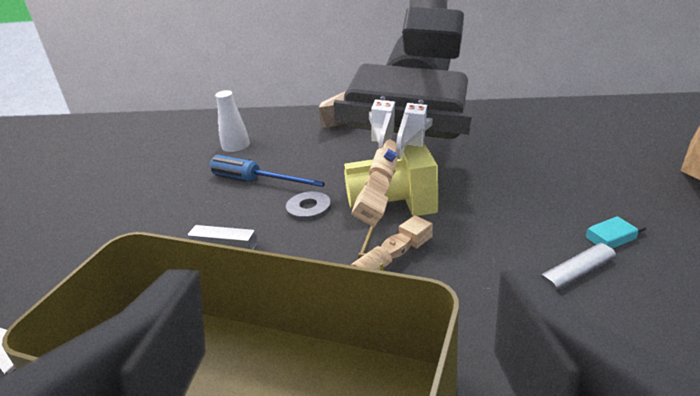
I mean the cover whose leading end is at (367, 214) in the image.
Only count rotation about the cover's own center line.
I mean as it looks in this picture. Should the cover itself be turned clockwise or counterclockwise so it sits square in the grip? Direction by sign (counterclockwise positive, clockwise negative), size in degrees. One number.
28
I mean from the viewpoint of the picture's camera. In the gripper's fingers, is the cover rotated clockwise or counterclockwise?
Clockwise
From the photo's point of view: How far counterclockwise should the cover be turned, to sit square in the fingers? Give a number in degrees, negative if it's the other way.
28
